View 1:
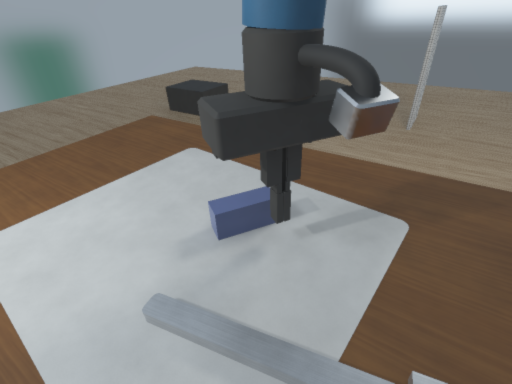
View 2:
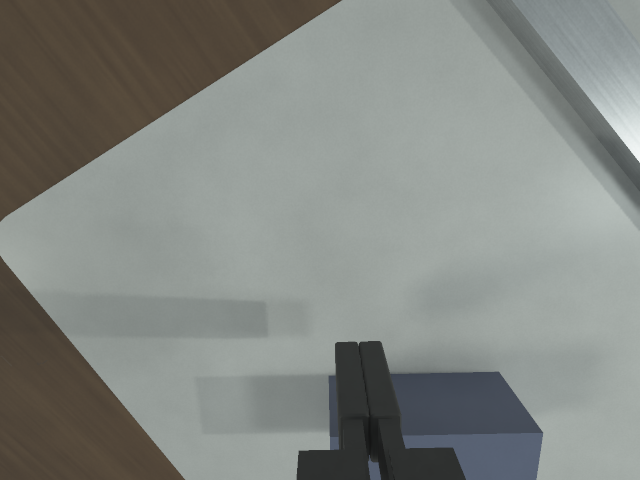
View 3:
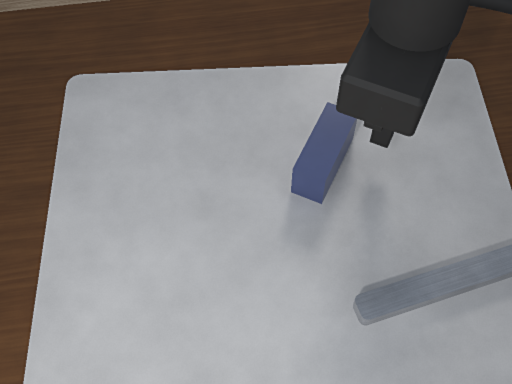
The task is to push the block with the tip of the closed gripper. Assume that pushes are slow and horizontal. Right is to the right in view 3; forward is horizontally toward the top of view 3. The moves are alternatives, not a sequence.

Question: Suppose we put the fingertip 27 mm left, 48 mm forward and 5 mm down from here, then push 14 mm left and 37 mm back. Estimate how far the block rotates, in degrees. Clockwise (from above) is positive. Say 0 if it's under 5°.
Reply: 0

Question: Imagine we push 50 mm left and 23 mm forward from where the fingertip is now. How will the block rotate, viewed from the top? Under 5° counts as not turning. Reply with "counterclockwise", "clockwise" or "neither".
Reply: counterclockwise

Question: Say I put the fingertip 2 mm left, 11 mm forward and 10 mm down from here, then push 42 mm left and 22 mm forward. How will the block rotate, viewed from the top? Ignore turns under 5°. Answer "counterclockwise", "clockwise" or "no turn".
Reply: counterclockwise
